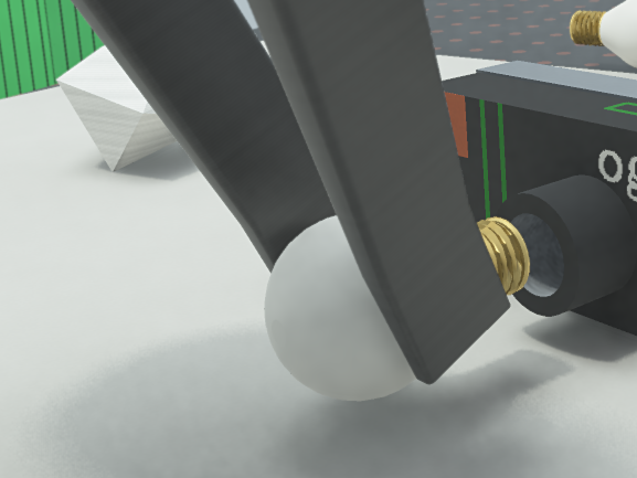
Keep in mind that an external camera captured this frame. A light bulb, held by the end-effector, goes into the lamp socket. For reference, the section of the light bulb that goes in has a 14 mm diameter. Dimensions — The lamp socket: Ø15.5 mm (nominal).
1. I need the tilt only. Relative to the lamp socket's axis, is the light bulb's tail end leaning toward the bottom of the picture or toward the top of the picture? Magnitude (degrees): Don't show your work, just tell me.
0°
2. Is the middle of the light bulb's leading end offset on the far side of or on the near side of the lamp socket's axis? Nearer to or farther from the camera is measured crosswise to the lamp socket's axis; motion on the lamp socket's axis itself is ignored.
Near side
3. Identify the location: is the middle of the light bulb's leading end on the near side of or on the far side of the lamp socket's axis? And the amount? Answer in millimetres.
2.8 mm to the near side
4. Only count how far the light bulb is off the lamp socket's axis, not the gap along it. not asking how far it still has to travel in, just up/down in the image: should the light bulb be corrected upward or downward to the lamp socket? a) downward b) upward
a
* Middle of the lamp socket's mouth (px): (534, 255)
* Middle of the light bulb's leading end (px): (505, 254)
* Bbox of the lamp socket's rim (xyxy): [505, 213, 563, 296]
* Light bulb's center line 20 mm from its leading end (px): (415, 285)
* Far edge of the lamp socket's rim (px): (509, 263)
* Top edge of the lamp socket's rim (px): (519, 214)
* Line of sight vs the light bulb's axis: 52°
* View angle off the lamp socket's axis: 51°
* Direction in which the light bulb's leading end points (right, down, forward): [0.76, -0.17, 0.63]
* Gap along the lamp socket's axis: 8.4 mm
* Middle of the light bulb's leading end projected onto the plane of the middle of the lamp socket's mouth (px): (539, 242)
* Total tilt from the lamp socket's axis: 0°
